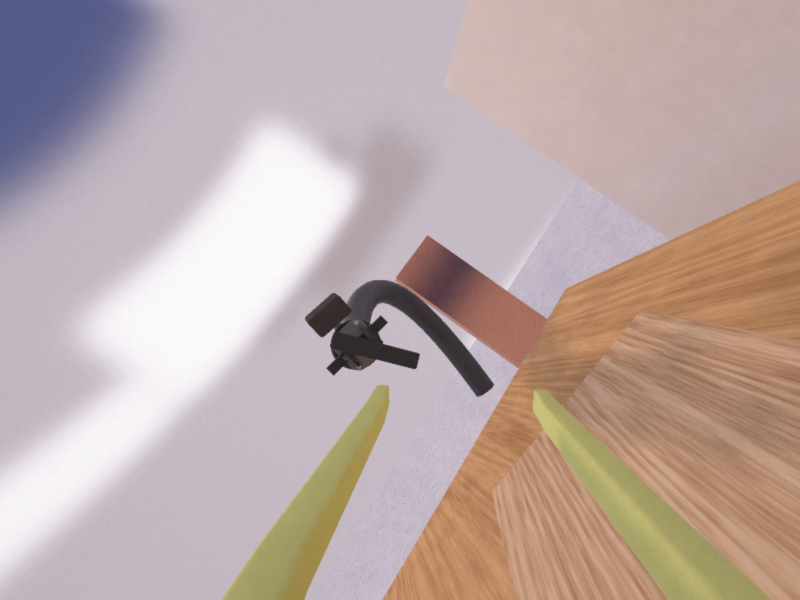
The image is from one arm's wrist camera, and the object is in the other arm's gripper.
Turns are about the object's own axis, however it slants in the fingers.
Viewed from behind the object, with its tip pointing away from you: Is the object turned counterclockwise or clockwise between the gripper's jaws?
clockwise
